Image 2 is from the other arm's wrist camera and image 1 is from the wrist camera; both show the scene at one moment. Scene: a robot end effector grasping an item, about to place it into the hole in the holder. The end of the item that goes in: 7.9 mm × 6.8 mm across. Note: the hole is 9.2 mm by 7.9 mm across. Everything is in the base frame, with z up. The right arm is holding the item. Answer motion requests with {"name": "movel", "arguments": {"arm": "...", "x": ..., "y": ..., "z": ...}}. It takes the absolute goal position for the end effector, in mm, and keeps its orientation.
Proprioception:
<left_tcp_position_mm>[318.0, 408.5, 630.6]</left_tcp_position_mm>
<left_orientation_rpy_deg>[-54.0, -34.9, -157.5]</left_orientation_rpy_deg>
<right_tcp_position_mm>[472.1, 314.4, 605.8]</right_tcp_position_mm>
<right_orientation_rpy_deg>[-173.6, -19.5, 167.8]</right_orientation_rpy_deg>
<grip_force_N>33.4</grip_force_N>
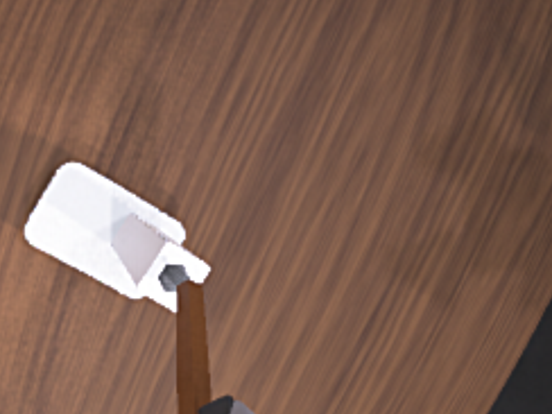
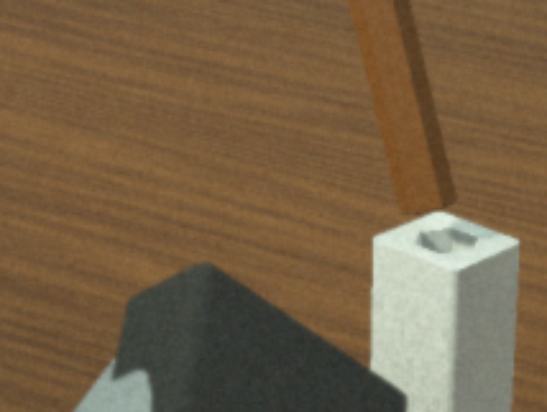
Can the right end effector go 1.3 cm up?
{"name": "movel", "arguments": {"arm": "right", "x": 472.1, "y": 314.4, "z": 618.8}}
